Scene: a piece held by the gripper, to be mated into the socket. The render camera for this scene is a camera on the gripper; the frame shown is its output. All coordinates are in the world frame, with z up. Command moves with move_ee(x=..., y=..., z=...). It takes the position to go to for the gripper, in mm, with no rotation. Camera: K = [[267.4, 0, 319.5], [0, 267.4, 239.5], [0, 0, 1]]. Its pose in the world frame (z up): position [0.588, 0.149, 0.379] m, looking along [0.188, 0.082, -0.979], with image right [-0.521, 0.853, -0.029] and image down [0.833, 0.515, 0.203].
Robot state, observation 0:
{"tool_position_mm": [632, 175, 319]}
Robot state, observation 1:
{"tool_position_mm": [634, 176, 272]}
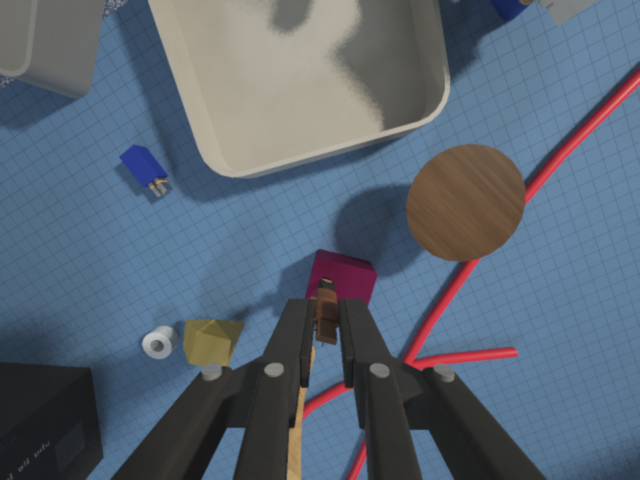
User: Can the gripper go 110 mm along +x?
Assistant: move_ee(x=744, y=176, z=272)
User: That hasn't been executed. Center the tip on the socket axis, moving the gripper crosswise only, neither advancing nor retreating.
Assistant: move_ee(x=634, y=176, z=272)
